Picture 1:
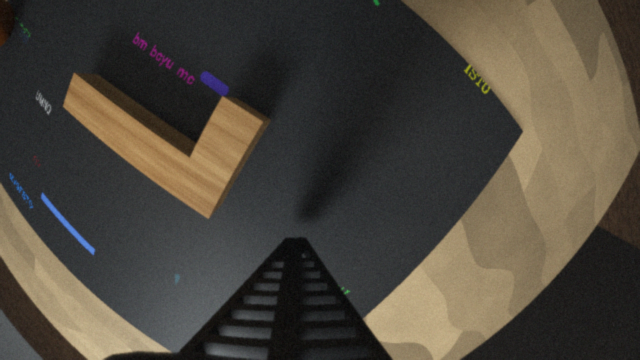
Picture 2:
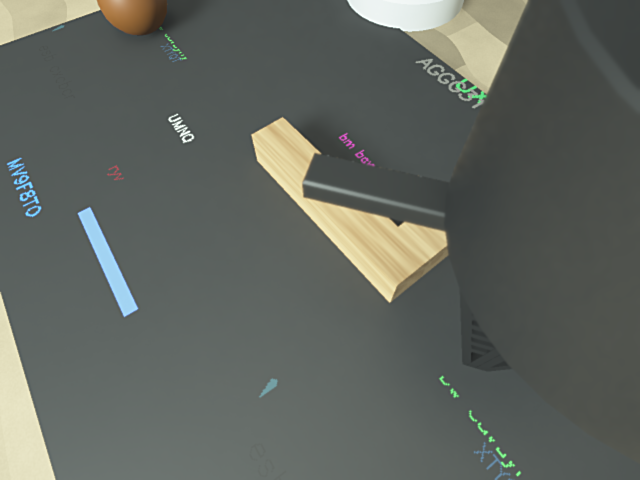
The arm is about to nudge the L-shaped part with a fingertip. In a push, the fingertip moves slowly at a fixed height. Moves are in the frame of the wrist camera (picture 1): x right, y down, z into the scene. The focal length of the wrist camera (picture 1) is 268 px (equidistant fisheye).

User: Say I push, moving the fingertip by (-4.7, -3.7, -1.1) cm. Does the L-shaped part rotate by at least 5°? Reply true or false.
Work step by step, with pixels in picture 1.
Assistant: The push goes from (296, 241) to (196, 166).
In picture 1, it goes mostly left.
The center of mass is at (156, 135).
The push's line passes through the center of mass.
Pushing left, through the center of mass, slides it with almost no turn.
Answer: false
